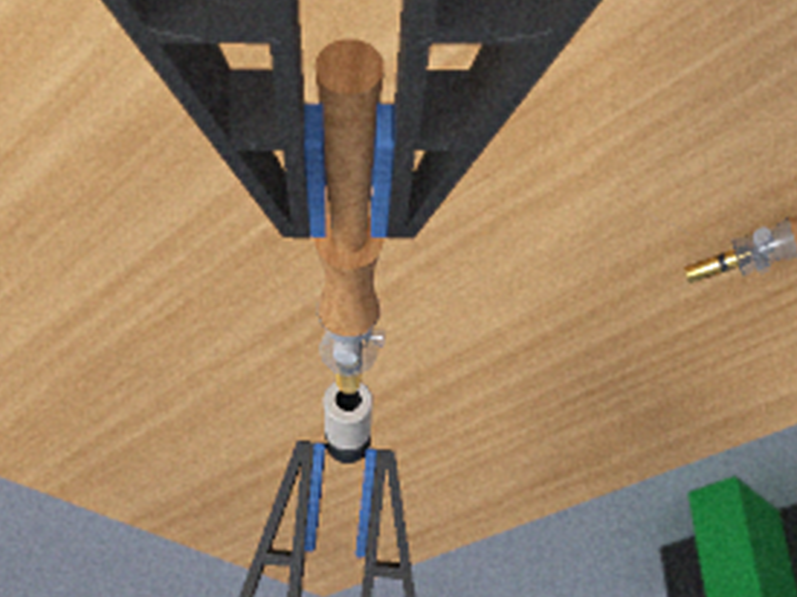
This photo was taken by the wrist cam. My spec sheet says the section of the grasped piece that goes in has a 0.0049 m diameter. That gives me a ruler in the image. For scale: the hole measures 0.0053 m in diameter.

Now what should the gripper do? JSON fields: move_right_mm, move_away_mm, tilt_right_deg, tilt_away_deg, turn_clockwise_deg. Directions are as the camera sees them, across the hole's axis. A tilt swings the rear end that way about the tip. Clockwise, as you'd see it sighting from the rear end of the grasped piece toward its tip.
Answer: {"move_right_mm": -0.1, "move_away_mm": 0.0, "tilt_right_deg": 0, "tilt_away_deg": 0, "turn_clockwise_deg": 0}
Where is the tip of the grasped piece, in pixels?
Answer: (348, 382)
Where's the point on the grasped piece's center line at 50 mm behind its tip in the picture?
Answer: (349, 226)
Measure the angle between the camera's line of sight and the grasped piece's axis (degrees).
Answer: 27 deg
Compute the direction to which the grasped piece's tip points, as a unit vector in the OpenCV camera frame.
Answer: [0.01, 0.32, 0.95]
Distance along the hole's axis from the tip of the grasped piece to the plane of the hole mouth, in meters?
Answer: 0.0076 m
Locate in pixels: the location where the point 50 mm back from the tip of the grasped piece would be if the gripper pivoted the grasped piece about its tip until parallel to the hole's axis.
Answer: (350, 227)
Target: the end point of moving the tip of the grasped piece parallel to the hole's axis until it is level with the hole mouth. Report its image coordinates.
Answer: (348, 399)
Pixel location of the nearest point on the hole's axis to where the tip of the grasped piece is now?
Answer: (348, 382)
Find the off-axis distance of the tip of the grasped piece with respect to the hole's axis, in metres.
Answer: 0.0001 m
